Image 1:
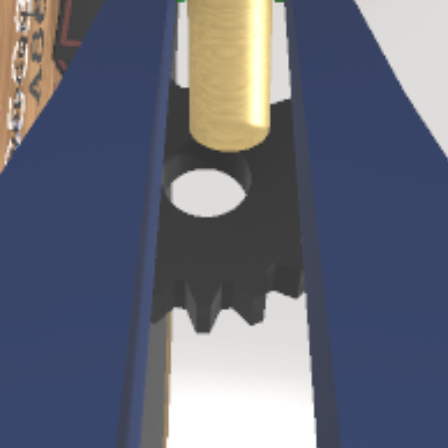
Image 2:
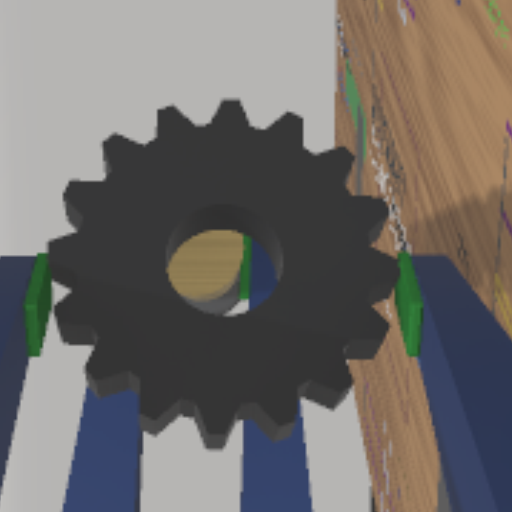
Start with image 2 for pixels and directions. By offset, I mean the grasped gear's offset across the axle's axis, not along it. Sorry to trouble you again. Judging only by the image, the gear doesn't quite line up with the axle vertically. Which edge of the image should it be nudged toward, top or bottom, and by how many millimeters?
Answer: Top, 5.1 mm
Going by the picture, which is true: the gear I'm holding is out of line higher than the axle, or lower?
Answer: lower
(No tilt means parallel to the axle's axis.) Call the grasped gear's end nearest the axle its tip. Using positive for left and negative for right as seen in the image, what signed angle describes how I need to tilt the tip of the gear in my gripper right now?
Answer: -2°
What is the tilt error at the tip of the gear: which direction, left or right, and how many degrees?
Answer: Left, 2°
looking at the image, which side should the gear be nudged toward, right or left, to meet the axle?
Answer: left
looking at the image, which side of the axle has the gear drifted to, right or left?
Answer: right
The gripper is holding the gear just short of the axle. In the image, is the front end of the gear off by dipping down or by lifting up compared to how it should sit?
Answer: down
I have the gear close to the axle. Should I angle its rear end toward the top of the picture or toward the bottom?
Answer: Bottom
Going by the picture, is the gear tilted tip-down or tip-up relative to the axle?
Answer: tip-down
